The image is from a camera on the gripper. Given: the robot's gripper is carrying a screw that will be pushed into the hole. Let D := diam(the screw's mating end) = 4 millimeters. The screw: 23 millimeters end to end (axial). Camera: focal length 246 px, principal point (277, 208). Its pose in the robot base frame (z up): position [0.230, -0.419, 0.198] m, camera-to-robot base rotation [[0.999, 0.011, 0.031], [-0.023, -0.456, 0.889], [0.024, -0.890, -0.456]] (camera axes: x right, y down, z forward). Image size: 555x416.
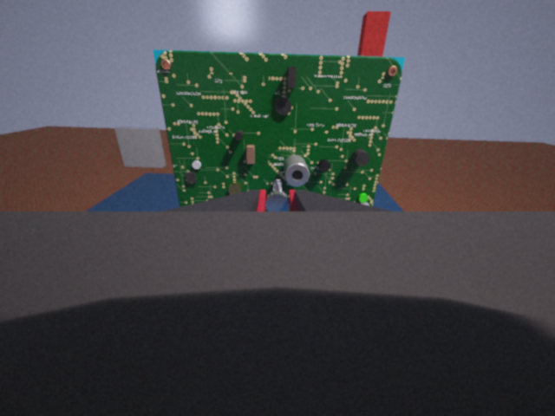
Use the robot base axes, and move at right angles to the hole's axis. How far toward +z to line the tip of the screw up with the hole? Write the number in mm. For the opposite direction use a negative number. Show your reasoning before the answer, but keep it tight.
Move to the right ≈ 9.8 mm, along [0.98, 0.00, 0.20]
Move further from the camera ≈ -1.2 mm, along [0.20, 0.00, -0.98]
z: 9.8 × 0.2 + -1.2 × -0.98 = 3.1 mm
So: +3.1

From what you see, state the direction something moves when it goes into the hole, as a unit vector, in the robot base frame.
[0.00, 1.00, 0.00]

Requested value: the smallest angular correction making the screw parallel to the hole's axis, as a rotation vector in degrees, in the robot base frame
[0, 0, 1]

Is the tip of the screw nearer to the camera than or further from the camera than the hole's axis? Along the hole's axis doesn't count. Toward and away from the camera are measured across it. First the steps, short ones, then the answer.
Tip at (277, 183), hole at (297, 175)
Gap along the axis ≈ 2.3 mm
Pushed straight in, it lands at (277, 181)
Its miss has a component of 2.3 px further from the camera
Scale that way ≈ 1.97 px/mm
Offset = 2.3 / 1.97 = 1.2 mm
So: Further

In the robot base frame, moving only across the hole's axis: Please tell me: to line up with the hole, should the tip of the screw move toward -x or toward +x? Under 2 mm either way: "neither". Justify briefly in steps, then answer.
Move to the right ≈ 9.8 mm, along [0.98, 0.00, 0.20]
Move further from the camera ≈ -1.2 mm, along [0.20, 0.00, -0.98]
x: 9.8 × 0.98 + -1.2 × 0.2 = 9.4 mm
So: +x

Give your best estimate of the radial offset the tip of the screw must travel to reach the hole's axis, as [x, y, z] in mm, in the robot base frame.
[9.4, 0.0, 3.1]

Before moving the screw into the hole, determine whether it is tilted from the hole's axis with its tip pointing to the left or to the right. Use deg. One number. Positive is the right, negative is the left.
+1

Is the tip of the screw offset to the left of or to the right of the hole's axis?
Left

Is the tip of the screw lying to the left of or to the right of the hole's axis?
Left

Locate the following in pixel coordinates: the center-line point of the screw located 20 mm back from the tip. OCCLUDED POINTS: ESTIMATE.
(277, 201)

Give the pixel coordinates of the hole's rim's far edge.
(298, 180)

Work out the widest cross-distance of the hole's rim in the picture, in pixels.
11 px

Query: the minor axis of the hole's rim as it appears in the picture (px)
11 px

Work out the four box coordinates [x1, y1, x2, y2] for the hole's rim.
[291, 170, 302, 180]

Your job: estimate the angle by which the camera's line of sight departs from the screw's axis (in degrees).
21°

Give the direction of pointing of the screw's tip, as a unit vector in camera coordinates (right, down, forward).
[0.00, -0.46, 0.89]

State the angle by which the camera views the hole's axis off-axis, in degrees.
21°
